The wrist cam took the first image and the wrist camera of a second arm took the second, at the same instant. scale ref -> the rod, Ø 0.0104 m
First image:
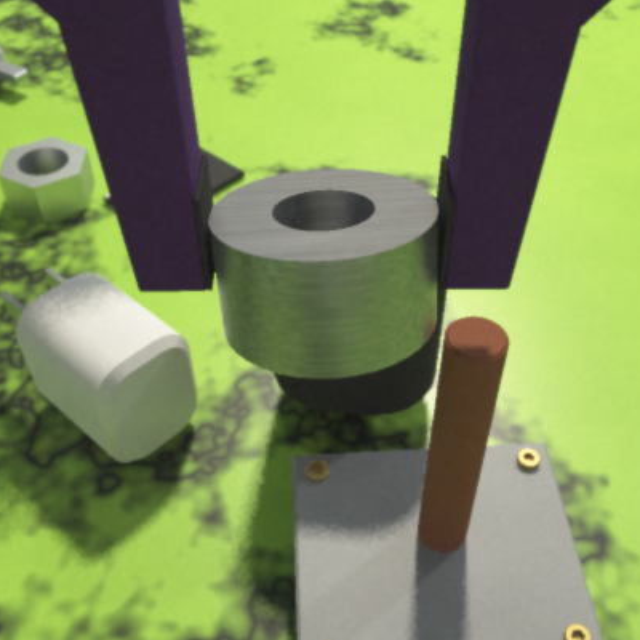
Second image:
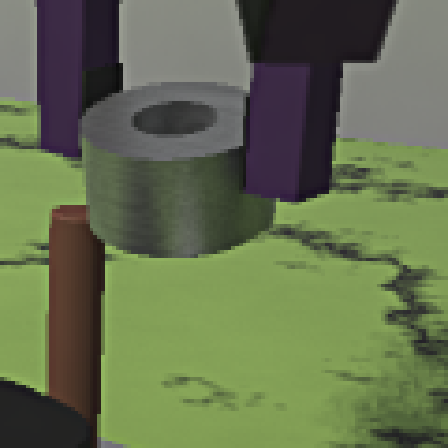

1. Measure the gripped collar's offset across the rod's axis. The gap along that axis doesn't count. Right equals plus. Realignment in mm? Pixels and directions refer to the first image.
23 mm

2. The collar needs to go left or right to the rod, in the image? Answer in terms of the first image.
Right

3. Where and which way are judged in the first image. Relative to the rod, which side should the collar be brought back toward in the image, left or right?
Right

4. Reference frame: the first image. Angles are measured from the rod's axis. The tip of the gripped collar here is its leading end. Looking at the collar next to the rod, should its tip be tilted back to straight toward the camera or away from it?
Its tip should be tilted back away from the camera.

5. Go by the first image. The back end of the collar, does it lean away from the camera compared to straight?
Yes

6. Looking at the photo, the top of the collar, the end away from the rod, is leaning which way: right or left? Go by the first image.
left

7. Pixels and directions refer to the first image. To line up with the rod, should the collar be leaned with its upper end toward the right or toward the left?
Its upper end should be leaned toward the right.

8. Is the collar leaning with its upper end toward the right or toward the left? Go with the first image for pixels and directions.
Its upper end is leaning toward the left.

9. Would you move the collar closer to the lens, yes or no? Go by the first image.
No

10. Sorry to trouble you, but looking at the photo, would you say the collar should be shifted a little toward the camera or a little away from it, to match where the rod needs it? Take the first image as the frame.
away

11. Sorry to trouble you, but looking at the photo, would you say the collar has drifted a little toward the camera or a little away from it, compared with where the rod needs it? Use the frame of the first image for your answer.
toward
